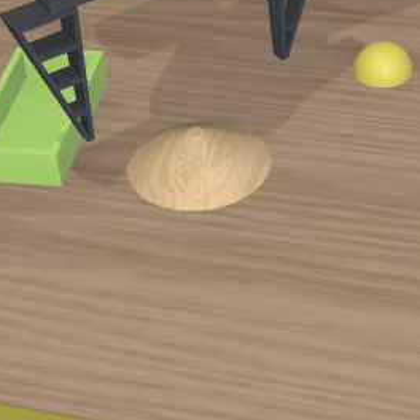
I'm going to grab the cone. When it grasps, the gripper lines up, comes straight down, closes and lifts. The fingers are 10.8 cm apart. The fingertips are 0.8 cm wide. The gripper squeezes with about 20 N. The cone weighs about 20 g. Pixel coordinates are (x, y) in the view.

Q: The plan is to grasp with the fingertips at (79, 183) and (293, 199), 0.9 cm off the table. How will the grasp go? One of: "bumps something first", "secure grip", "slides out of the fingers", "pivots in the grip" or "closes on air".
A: closes on air
